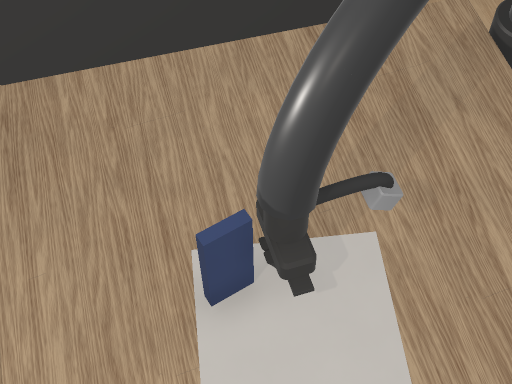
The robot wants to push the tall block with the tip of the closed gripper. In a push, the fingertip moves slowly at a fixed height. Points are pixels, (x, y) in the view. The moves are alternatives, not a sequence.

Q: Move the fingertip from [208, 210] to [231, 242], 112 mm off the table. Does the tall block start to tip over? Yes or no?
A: Yes

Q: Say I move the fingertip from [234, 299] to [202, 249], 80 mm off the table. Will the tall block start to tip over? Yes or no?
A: Yes

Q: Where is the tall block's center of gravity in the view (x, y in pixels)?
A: [226, 260]
